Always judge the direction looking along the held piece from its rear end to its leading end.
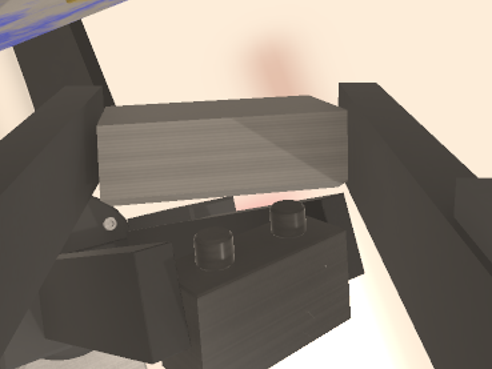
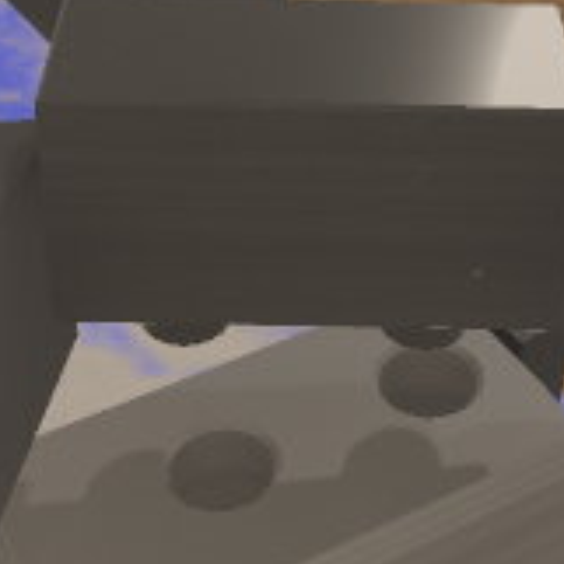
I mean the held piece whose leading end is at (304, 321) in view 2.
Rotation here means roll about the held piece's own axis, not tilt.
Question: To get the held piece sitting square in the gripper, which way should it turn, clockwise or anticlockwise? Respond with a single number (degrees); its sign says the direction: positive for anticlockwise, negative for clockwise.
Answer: 0
